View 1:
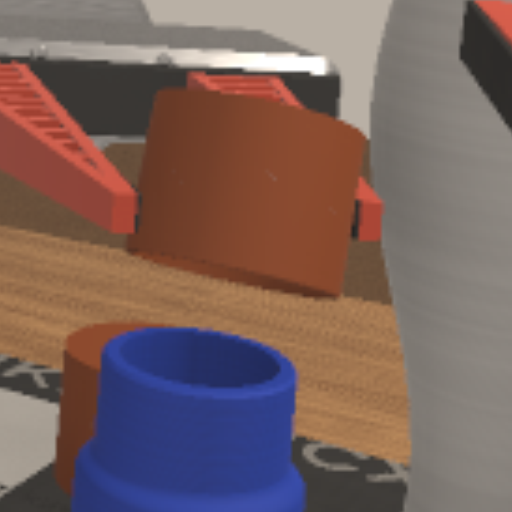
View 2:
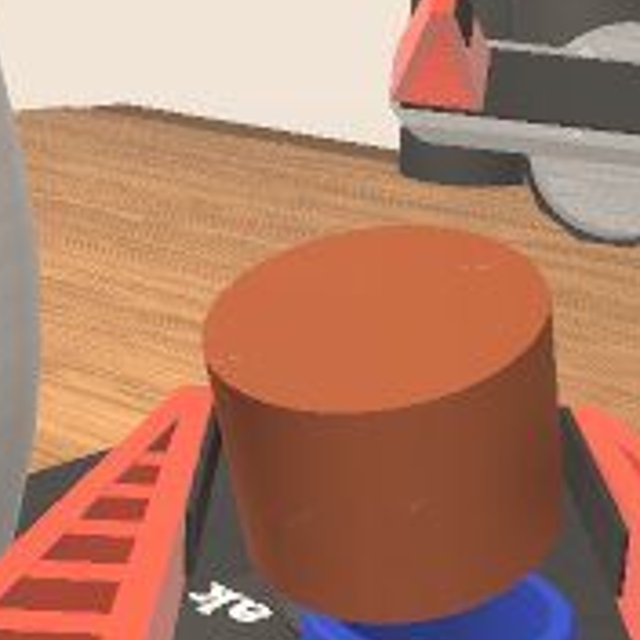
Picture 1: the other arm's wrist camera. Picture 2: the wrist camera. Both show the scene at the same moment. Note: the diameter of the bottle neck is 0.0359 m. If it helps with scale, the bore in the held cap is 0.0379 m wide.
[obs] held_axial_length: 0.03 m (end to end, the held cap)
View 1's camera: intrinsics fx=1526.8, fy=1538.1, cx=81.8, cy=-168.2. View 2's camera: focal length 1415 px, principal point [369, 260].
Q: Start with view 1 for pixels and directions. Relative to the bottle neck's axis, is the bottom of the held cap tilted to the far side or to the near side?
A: Near side

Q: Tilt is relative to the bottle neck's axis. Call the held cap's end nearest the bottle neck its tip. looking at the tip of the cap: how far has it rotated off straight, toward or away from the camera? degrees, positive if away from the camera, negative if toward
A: -19°

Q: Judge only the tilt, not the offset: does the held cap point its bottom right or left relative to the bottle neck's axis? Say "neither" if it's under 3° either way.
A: Left

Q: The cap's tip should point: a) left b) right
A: b

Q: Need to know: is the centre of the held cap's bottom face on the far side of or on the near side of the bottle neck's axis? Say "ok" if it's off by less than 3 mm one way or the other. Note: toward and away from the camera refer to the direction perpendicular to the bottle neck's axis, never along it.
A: Far side

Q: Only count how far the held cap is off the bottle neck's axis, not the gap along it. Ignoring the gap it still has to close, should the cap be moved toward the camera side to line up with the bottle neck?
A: Yes

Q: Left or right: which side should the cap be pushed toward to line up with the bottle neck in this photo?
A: left

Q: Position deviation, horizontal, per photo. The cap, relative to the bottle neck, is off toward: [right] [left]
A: Right
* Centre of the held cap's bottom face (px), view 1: [230, 275]
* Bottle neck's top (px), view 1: [199, 358]
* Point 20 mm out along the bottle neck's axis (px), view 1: [209, 248]
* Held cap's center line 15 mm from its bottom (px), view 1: [245, 194]
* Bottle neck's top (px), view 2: [439, 602]
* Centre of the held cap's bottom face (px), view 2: [404, 510]
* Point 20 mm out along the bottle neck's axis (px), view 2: [451, 460]
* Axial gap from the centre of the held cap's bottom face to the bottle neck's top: 14.2 mm
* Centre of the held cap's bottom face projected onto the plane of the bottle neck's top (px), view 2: [396, 612]
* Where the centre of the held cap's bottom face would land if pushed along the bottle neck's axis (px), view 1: [224, 352]

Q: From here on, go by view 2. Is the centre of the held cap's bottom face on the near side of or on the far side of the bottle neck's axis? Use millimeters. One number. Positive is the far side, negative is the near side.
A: -3.8
